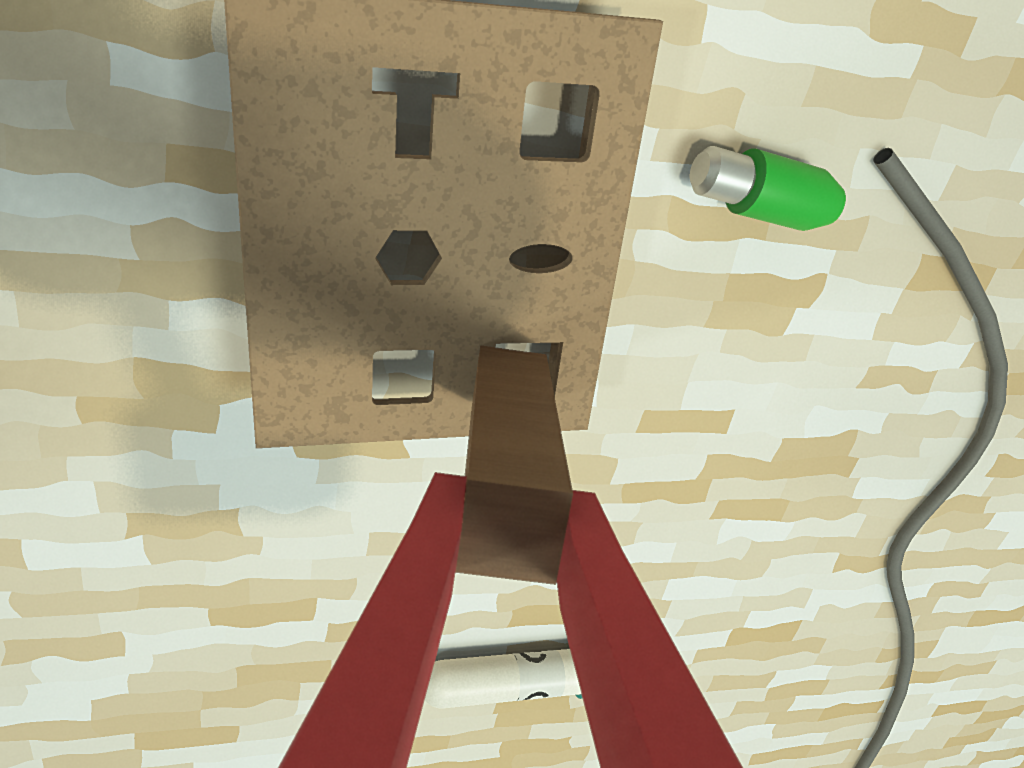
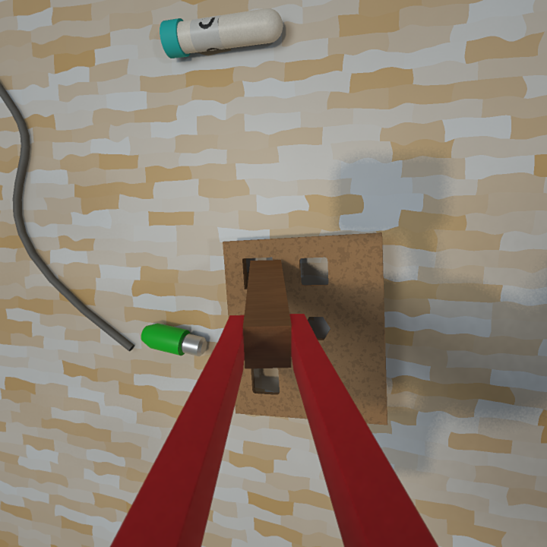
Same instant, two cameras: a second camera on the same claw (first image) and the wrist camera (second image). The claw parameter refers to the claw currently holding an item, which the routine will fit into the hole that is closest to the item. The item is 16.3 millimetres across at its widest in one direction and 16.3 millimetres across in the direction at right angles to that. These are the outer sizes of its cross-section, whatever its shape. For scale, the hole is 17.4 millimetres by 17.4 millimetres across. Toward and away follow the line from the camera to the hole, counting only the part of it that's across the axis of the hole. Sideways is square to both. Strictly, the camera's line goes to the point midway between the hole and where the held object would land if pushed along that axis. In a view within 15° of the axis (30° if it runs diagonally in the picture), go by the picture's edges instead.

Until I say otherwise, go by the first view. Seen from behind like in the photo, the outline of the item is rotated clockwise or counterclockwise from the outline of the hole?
clockwise
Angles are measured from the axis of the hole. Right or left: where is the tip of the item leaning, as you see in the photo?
right
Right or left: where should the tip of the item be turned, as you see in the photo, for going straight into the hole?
left
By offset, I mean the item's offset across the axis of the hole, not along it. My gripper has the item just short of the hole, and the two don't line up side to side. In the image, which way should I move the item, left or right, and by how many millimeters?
Right, 5 mm
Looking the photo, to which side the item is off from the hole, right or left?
Left
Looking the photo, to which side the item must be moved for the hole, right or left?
Right
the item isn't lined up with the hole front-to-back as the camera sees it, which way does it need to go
back, away from the camera
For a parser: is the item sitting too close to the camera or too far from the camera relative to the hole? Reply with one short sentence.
It is too close to the camera.
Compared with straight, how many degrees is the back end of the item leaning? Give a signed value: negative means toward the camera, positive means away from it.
-18°
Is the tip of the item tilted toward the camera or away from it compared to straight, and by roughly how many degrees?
Away from the camera, 18°
